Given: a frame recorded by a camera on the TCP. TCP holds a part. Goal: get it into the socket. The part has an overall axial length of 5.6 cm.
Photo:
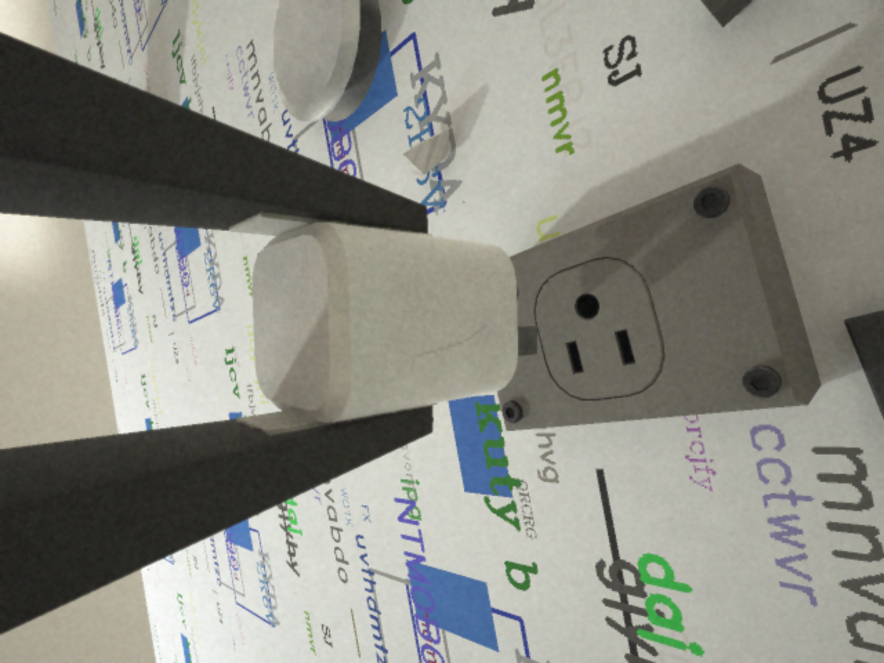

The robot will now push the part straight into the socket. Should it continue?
Not yet. Tilt the part's rear end 5° toward the bottom of the picture and 3° nearer to the camera, pivoting on its tip. Twist it 12° anticlockwise, as seen from its rear end. Move the part 6.5 mm toward the bottom of the picture and 13.2 mm nearer to the camera. Then guide it straight in.

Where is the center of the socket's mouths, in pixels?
(593, 331)

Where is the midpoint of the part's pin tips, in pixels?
(512, 317)

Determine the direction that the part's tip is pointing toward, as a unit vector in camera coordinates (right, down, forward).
[0.74, -0.04, 0.68]

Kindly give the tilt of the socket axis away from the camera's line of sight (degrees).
27°

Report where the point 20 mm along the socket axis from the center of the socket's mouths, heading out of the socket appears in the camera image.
(547, 341)

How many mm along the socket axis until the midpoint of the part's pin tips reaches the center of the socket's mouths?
11.6 mm

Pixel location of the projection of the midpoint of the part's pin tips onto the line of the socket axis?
(568, 337)

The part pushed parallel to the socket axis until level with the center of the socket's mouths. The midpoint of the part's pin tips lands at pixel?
(539, 313)
